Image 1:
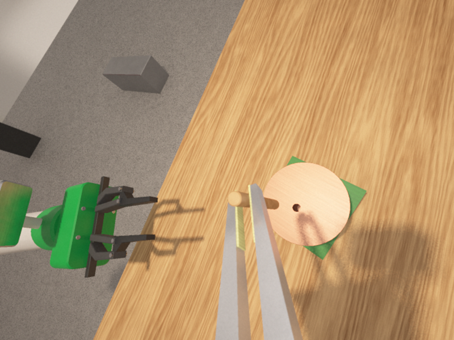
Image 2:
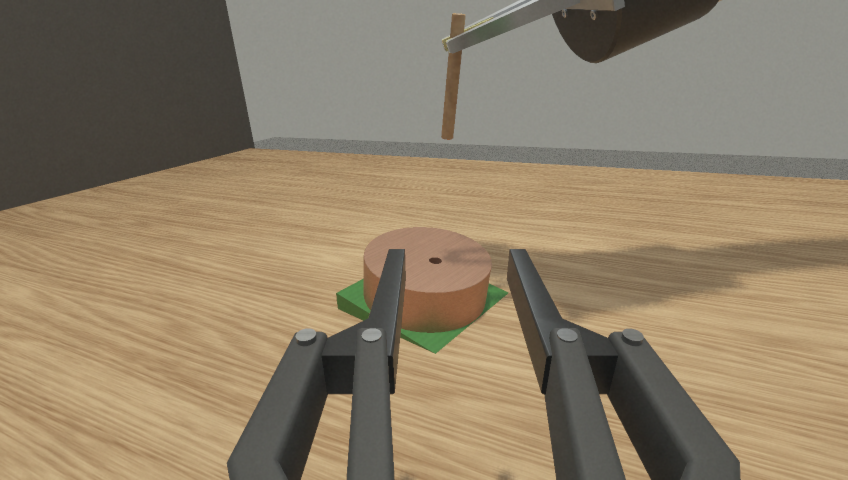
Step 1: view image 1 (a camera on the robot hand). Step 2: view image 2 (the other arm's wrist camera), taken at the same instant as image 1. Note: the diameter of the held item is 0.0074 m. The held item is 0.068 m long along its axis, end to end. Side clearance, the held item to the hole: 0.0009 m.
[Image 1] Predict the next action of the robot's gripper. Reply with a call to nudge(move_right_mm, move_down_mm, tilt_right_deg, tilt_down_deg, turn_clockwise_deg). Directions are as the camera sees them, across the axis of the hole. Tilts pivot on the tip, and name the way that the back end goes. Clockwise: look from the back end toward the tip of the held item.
nudge(0.0, 0.0, 0, 0, 0)
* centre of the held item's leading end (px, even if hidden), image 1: (274, 204)
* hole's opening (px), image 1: (296, 207)
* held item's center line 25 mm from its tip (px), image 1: (263, 202)
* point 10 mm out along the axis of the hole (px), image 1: (294, 207)
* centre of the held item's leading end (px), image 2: (447, 138)
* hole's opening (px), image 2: (435, 260)
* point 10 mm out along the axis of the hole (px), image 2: (436, 248)
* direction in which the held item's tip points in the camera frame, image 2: [-0.08, 0.88, 0.47]
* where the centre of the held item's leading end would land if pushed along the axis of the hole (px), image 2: (435, 260)
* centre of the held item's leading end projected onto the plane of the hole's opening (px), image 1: (296, 207)
